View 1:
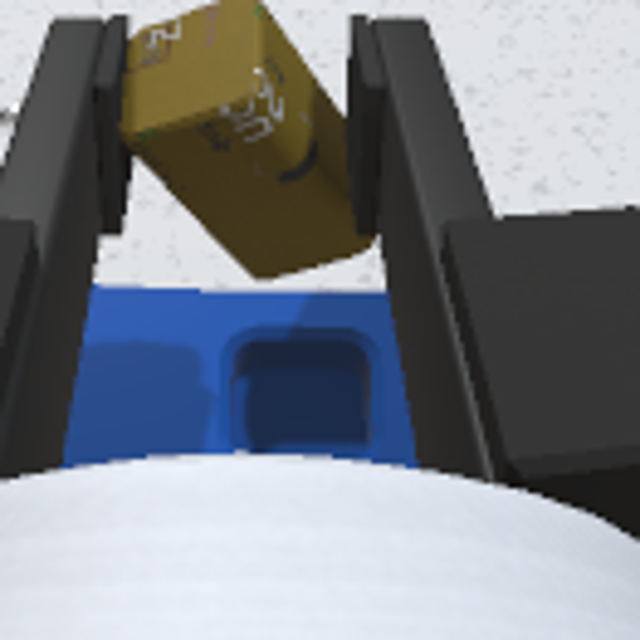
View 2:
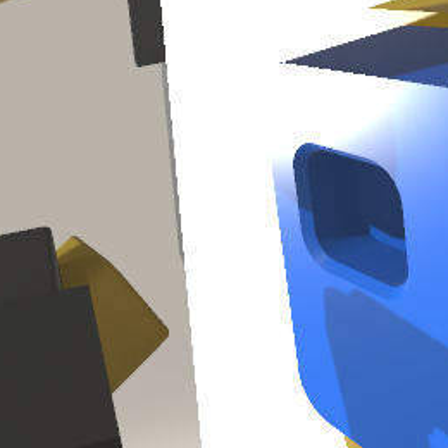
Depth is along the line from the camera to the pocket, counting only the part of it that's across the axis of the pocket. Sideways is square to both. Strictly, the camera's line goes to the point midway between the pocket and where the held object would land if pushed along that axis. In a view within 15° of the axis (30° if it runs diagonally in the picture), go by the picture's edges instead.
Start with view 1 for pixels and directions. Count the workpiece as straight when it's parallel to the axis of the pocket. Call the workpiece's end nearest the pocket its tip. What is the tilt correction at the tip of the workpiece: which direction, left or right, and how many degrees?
Left, 27°

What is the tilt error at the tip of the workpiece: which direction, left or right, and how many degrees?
Right, 27°

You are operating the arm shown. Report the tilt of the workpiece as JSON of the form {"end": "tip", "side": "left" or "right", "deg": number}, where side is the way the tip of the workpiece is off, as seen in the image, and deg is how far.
{"end": "tip", "side": "right", "deg": 27}

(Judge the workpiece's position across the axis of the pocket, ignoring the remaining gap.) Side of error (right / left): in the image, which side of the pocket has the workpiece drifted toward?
Left

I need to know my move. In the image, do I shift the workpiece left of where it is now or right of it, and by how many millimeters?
Right of it, 1 mm

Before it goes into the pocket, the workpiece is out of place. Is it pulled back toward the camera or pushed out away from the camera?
Pushed out

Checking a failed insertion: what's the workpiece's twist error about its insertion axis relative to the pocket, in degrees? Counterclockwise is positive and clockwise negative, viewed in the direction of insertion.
2°

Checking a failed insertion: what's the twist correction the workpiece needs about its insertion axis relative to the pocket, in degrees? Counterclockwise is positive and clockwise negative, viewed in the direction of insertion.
-2°

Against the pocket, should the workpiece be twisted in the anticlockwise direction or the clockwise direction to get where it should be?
clockwise
